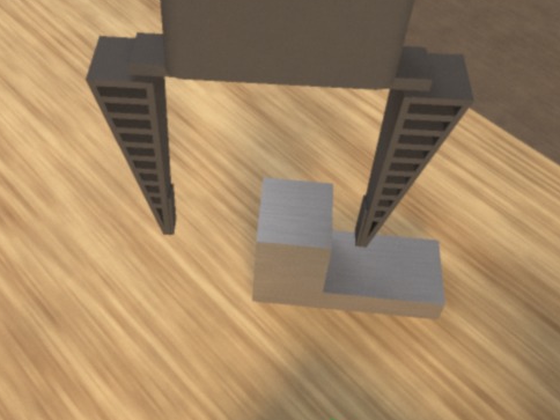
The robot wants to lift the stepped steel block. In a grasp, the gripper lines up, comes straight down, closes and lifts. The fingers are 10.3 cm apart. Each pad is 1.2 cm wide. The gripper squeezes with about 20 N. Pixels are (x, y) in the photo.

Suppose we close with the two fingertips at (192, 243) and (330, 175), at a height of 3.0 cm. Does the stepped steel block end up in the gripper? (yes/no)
no
